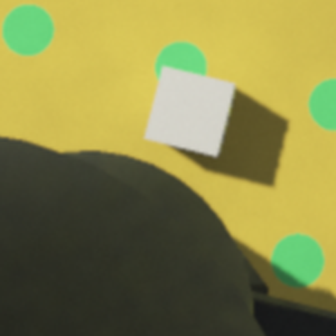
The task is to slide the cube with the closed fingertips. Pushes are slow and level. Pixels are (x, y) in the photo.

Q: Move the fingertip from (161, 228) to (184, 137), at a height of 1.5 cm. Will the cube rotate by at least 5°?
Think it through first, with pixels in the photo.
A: In the photo, it goes mostly up.
The center of mass is at (192, 111).
The push's line passes through the center of mass.
Pushing up, through the center of mass, slides it with almost no turn.
Answer: No
